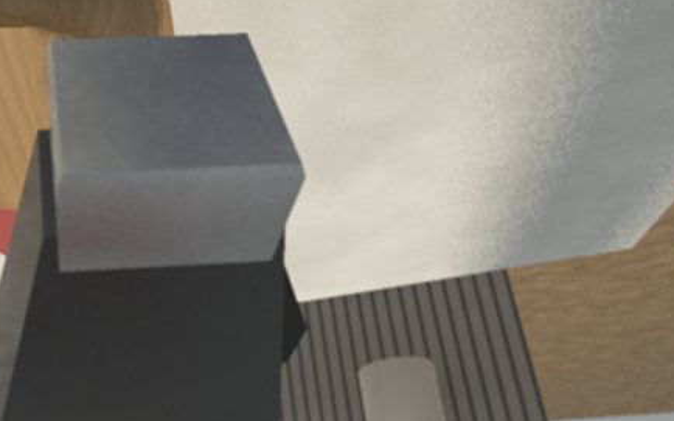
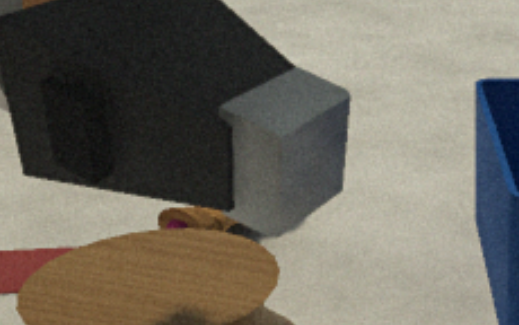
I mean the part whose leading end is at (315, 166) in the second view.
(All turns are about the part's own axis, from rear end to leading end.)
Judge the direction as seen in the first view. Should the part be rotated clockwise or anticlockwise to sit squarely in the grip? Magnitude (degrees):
4° clockwise

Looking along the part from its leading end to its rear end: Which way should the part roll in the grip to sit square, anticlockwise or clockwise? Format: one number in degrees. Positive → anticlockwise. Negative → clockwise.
-4

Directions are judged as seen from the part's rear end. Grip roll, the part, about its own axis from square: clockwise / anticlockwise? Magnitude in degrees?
4° clockwise

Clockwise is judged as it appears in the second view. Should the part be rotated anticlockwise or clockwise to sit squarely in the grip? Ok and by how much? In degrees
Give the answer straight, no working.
4° clockwise
